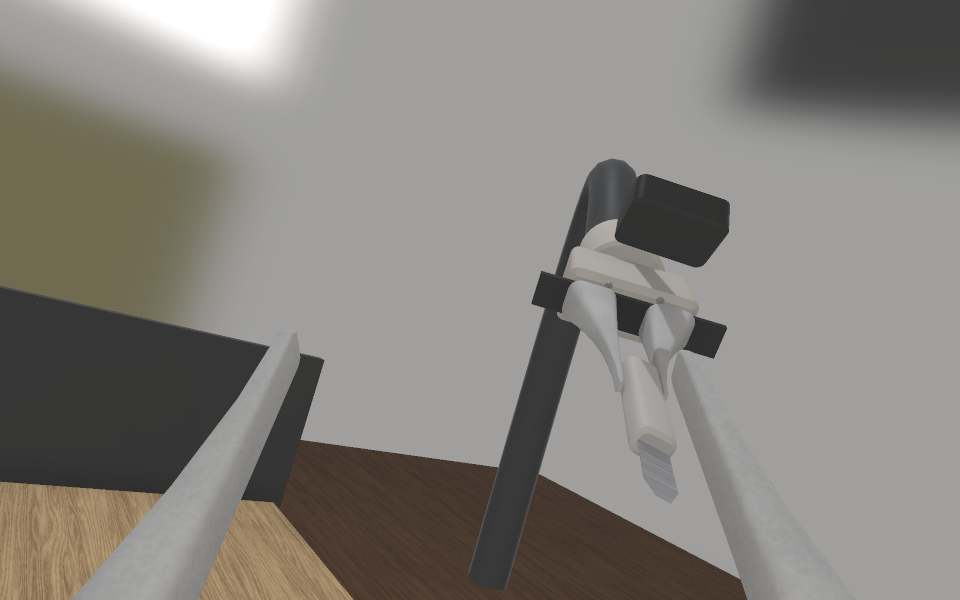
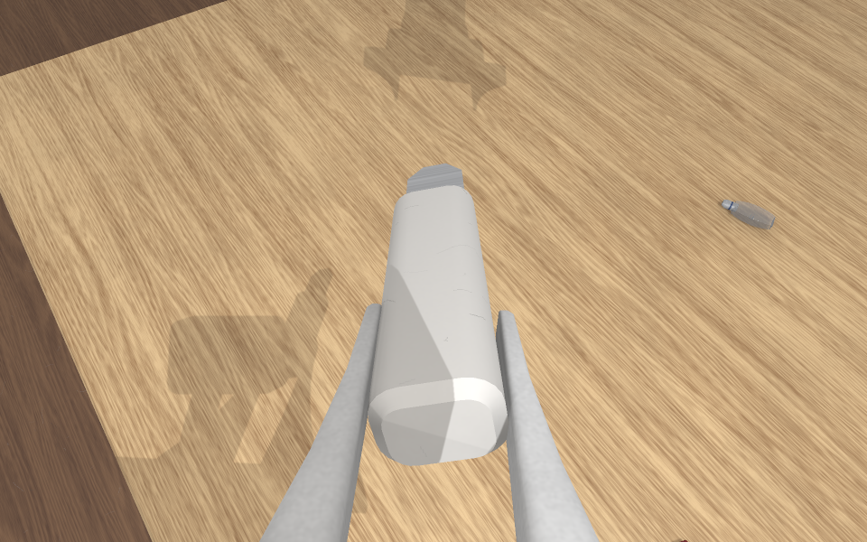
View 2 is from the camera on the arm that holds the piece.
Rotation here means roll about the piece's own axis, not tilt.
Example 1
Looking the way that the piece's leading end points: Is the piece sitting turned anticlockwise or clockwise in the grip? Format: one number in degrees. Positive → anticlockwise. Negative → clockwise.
13
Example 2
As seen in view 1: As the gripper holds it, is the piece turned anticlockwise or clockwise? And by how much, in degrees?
clockwise, 13 degrees
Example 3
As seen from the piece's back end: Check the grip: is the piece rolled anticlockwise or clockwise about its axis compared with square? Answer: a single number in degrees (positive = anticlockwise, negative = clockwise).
13
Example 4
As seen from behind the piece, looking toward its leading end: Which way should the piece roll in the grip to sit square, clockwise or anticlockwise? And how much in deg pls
clockwise, 13 degrees
